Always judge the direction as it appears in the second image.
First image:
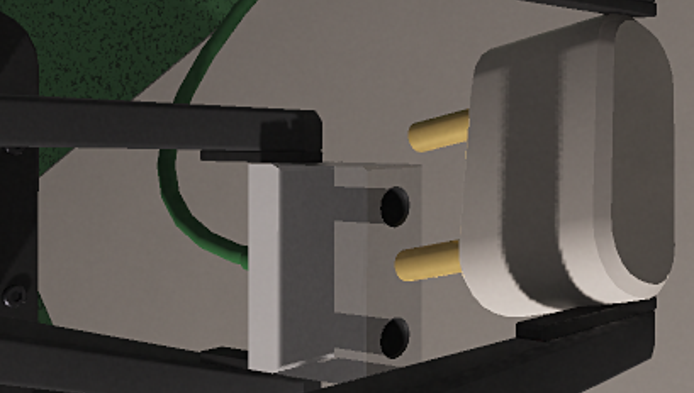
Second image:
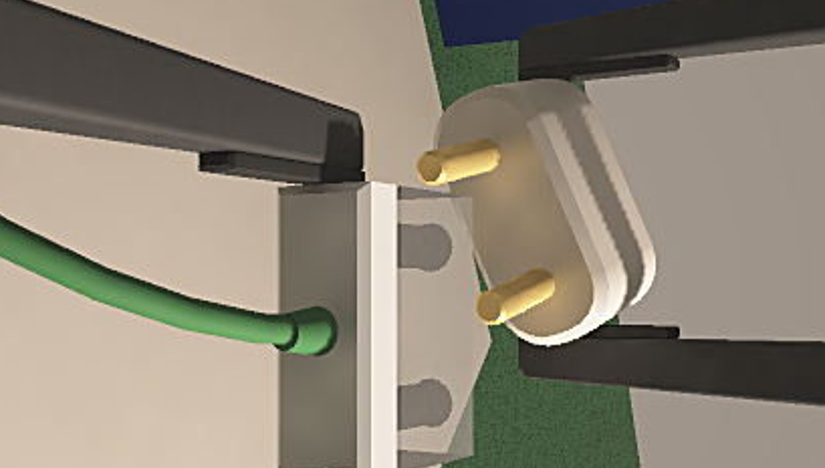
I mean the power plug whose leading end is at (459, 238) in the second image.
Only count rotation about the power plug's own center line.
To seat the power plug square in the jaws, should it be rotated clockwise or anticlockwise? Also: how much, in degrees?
20 degrees clockwise
